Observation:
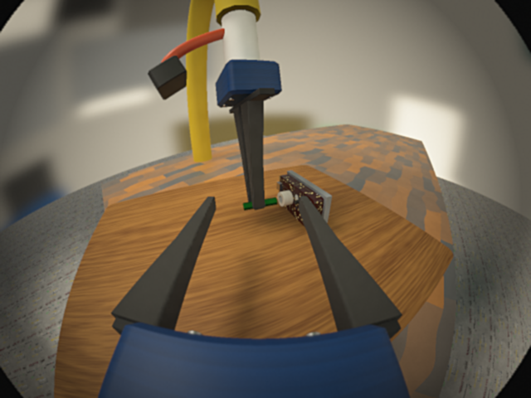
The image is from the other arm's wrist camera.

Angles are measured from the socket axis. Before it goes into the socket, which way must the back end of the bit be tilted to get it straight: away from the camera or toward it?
The back end must be tilted 10.0° toward the camera.
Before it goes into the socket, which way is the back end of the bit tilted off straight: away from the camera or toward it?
The back end is tilted 10.0° away from the camera.
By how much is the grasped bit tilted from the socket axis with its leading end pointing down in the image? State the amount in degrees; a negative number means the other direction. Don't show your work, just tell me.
2.1
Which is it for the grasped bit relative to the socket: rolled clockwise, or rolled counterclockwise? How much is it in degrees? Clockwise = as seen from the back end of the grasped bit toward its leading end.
Unclear from this view: probably between 35.0° clockwise and 24.0° counterclockwise. A closer look or another angle would help.
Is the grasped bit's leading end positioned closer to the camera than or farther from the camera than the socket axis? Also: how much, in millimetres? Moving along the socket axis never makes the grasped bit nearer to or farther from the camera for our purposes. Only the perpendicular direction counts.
Unclear from this view: somewhere between 4.0 mm closer and 10.0 mm farther. A closer look or another angle would help.
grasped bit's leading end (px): (276, 200)
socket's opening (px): (280, 199)
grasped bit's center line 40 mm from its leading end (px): (244, 206)
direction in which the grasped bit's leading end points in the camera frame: [0.97, -0.17, 0.14]
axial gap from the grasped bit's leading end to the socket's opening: 5.3 mm
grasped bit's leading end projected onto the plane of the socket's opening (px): (280, 199)
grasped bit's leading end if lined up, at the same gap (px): (276, 200)
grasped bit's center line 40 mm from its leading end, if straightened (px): (245, 207)
